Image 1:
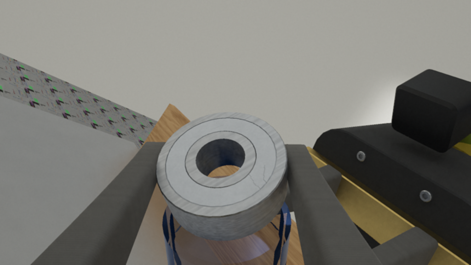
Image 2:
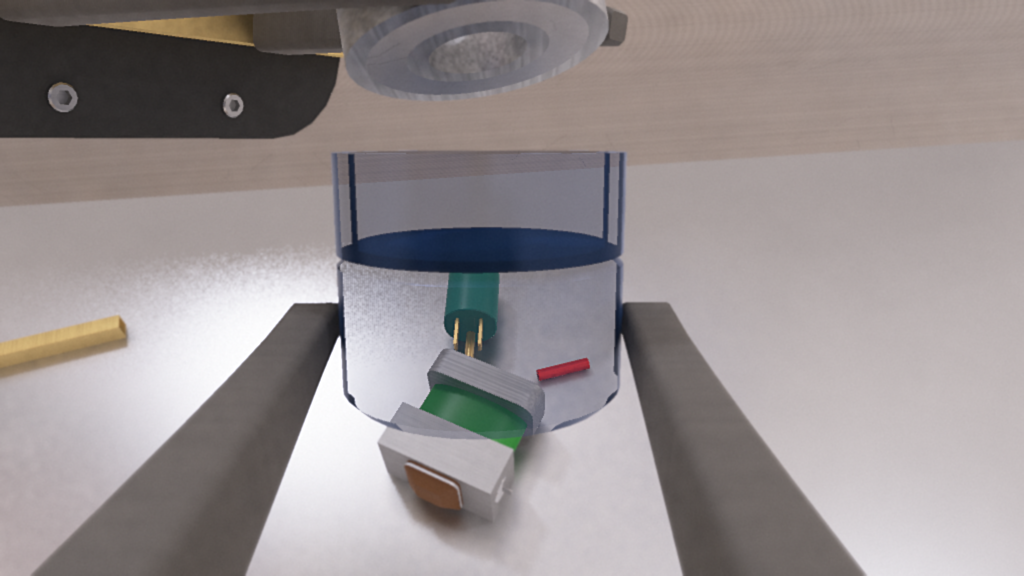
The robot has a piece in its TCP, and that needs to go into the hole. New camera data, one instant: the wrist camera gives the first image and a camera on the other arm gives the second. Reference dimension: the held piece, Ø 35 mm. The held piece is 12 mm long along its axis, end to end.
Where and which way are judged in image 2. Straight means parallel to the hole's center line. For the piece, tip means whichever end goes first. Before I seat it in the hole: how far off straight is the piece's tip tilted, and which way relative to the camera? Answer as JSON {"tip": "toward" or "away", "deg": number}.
{"tip": "toward", "deg": 15}
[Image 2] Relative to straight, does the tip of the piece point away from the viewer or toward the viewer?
toward
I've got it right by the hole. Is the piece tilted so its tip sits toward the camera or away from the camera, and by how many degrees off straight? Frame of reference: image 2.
Tip toward the camera, 15°
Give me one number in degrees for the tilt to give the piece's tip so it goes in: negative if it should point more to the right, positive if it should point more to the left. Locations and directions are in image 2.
+9°
